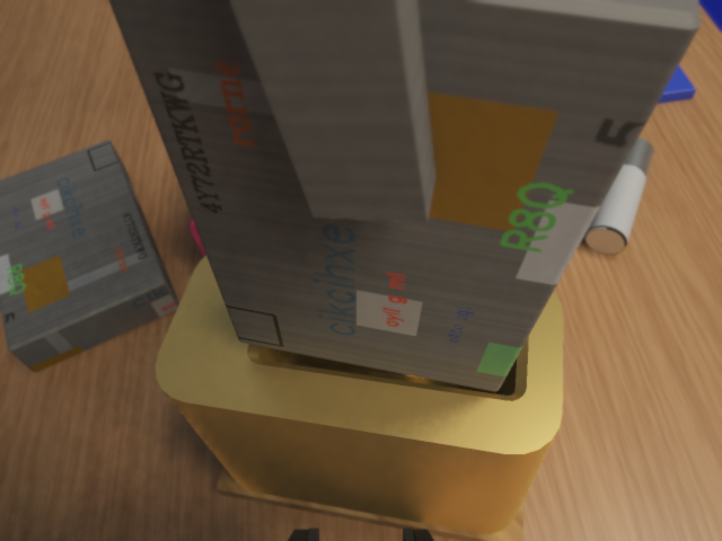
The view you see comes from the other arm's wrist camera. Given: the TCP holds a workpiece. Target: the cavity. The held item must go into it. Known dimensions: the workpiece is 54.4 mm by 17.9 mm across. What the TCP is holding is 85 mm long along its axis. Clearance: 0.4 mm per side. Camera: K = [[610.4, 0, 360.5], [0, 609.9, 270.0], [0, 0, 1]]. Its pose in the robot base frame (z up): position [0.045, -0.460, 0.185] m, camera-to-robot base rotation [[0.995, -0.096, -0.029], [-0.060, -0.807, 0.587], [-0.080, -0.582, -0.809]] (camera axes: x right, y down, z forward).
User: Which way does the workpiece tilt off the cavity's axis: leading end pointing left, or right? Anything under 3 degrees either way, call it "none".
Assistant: left
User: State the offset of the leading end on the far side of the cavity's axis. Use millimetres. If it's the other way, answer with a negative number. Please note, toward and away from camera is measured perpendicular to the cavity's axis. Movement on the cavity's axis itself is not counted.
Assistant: -0.3
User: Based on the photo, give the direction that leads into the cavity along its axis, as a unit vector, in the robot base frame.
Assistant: [0.00, 0.00, -1.00]
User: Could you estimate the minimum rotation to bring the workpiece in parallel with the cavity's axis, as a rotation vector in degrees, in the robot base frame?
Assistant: [-4, -5, 0]
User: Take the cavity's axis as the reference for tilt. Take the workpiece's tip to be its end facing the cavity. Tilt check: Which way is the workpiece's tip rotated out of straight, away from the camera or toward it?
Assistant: The tip is rotated 4° away from the camera.
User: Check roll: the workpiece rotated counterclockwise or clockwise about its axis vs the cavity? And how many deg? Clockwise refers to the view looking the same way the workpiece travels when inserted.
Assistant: 1 degree clockwise
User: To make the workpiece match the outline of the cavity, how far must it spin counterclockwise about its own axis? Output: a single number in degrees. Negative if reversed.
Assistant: +1
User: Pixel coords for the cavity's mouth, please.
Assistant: (387, 334)
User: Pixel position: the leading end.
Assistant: (373, 329)
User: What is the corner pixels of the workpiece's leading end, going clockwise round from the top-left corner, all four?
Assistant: (264, 276), (500, 319), (494, 389), (243, 340)
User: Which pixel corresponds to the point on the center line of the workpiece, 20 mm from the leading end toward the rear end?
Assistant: (376, 281)
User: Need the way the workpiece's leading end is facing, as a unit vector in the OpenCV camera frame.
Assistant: [-0.01, 0.53, 0.85]
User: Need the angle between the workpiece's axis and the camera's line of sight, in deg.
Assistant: 26
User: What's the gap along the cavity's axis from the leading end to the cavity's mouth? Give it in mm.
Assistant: 3.1 mm
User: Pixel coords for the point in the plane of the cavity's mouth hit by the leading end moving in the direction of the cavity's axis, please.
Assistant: (374, 337)
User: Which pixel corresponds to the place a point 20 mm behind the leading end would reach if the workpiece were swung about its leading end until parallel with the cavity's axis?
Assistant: (366, 275)
